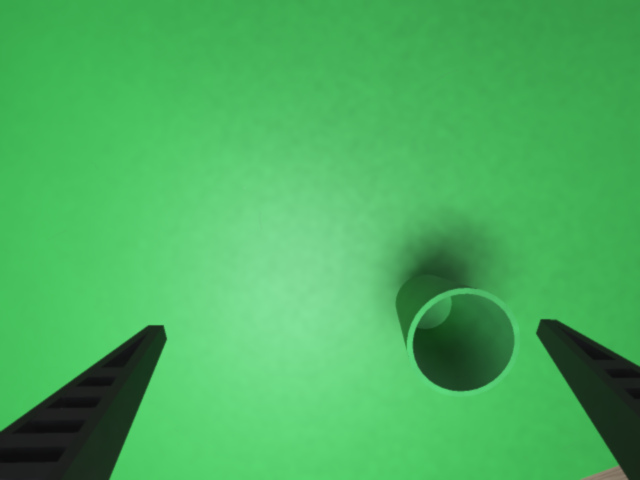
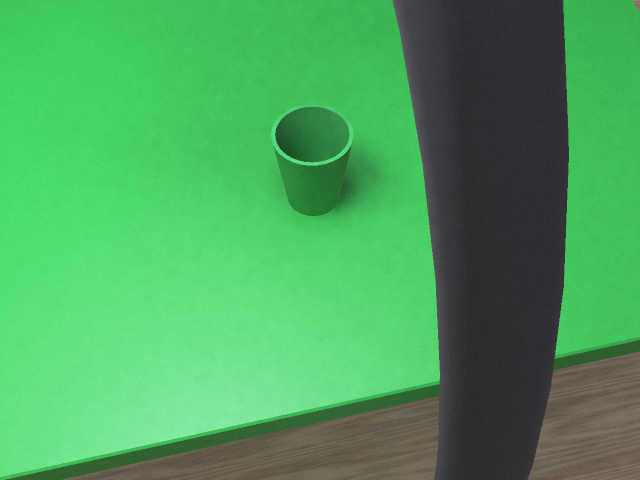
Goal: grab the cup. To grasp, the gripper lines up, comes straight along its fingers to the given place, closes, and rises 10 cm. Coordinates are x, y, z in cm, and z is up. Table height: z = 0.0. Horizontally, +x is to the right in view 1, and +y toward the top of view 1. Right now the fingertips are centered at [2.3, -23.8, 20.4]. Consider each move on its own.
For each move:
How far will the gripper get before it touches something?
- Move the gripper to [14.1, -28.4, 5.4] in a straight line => About 16.9 cm
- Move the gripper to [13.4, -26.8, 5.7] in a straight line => About 17.5 cm
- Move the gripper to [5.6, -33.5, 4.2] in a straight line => About 15.3 cm
